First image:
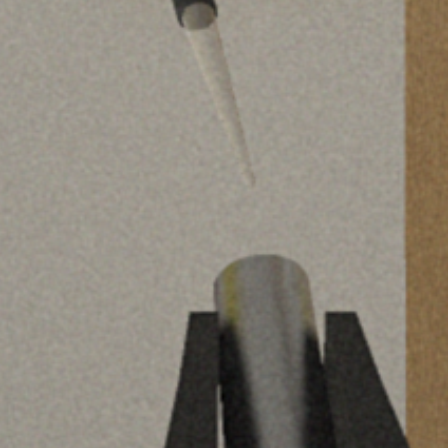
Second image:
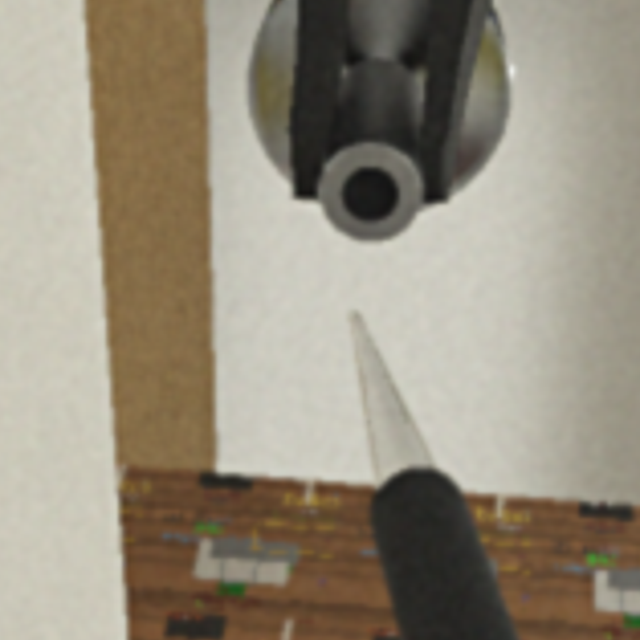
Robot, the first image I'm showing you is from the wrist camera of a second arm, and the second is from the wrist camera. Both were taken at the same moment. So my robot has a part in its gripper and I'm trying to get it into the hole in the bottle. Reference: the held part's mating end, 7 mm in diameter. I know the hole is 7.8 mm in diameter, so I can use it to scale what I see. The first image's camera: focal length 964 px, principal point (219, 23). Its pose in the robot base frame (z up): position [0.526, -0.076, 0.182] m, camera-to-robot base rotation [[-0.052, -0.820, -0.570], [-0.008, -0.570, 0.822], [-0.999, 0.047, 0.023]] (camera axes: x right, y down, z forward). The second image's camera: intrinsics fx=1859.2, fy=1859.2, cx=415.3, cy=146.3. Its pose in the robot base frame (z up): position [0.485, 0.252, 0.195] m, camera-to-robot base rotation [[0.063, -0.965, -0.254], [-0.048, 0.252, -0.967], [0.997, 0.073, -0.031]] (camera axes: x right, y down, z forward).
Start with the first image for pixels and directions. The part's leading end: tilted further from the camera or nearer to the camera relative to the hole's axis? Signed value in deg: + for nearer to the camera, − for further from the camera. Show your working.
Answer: Leading end at (252, 189)
50 mm back along its center line: (200, 24)
If it were straight, that would be at (233, 24)
The difference has a component of 4.4 px nearer to the camera
At about 3.83 px/mm, that's 4.4 / 3.83 = 1.1 mm
Its back end leans asin(1.1 / 50) = 1° that way, so its leading end points further from the camera
=> -1
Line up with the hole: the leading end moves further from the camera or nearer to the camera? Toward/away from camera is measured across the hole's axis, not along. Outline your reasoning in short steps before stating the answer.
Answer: The first image: leading end at (252, 189), hole at (260, 284)
The second image: leading end at (354, 314), hole at (370, 194)
Let g be the gap along the axis, d the offset away from the first image's camera, and s the offset to the right in the first image
s ≈ 0.5 mm
In the first image it looks 15.9 mm out along the axis: 0.77 g - 0.64 d = 15.9
In the second image it looks 14.5 mm out along the axis: 0.28 g + 0.96 d - 0.02 s = 14.5
Solving: g = 26.7 mm, d = 7.3 mm
=> Nearer
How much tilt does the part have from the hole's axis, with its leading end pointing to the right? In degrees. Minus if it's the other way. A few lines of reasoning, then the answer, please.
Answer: Leading end at (252, 189)
50 mm back along its center line: (200, 24)
If it were straight, that would be at (233, 24)
The difference has a component of 32.1 px to the left
At about 4.69 px/mm, that's 32.1 / 4.69 = 6.8 mm
Its back end leans asin(6.8 / 50) = 8° that way, so its leading end points to the right
=> 8
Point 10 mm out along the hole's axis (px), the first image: (254, 233)
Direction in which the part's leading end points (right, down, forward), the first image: [0.19, 0.56, -0.80]
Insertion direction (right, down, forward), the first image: [0.06, 0.57, -0.82]
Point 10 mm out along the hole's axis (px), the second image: (368, 216)
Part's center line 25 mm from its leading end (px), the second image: (379, 392)
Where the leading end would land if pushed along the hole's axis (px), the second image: (360, 246)
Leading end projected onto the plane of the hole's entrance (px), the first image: (268, 316)
